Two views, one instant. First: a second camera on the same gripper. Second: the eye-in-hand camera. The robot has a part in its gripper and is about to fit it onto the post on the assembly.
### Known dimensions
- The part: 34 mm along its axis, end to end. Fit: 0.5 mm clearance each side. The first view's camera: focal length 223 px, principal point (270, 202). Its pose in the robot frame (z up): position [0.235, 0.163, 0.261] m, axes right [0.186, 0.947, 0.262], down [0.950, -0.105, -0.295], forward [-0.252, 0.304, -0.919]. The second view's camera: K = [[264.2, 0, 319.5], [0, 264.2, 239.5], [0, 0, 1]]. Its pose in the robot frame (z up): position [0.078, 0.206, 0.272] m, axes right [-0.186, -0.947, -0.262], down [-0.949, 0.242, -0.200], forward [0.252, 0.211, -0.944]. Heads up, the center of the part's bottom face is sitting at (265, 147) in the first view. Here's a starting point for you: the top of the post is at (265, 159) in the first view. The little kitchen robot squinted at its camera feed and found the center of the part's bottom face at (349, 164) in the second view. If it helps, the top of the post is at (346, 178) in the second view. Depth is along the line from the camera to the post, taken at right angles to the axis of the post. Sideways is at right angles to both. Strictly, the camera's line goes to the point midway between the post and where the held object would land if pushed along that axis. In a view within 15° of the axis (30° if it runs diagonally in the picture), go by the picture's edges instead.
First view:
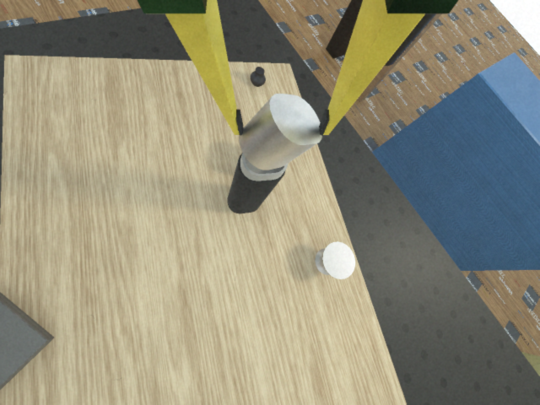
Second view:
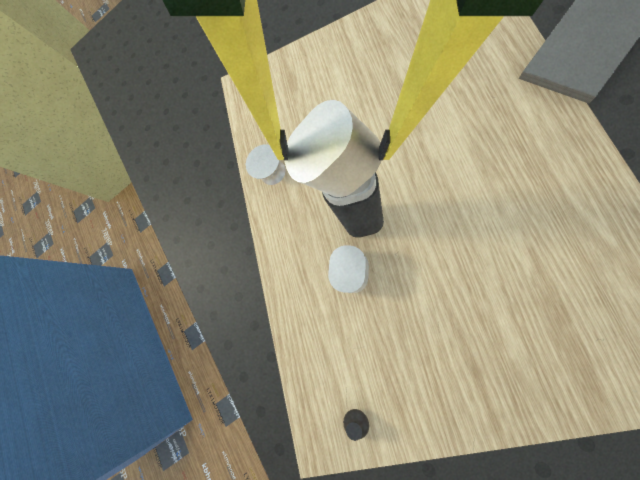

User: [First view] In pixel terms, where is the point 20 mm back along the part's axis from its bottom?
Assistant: (283, 131)
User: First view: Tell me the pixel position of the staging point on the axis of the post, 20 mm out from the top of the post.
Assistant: (272, 145)
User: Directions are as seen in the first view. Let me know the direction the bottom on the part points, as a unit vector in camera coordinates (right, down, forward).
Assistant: [-0.60, 0.31, 0.74]
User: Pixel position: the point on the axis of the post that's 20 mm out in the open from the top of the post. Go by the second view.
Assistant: (341, 164)
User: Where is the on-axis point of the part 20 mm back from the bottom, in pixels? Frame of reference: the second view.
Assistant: (330, 152)
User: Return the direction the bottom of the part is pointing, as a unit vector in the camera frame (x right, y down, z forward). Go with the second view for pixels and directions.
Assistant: [0.60, 0.10, 0.80]
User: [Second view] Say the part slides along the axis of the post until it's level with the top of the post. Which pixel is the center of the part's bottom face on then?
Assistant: (353, 176)
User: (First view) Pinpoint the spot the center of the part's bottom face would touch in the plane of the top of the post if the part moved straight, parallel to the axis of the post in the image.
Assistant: (259, 159)
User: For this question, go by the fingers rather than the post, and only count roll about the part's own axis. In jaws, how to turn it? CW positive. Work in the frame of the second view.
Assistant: +29.7°
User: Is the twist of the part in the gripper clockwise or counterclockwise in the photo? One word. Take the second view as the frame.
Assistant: counterclockwise
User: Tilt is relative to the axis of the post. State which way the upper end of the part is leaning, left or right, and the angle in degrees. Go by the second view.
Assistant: Left, 21.8 degrees
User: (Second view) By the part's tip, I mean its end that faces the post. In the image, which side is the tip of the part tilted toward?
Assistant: Right
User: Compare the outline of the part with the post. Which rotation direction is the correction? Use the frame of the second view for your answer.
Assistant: Clockwise
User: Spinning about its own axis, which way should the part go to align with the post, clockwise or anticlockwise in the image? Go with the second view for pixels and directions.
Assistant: It should go clockwise.
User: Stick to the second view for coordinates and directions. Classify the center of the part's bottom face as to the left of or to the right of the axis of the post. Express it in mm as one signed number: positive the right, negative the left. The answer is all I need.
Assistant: 5
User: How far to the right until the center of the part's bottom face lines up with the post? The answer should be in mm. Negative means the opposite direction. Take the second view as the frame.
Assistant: -5
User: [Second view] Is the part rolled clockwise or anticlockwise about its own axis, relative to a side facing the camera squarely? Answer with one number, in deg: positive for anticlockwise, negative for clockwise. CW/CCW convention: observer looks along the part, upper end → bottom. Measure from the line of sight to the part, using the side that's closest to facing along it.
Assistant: -20.4
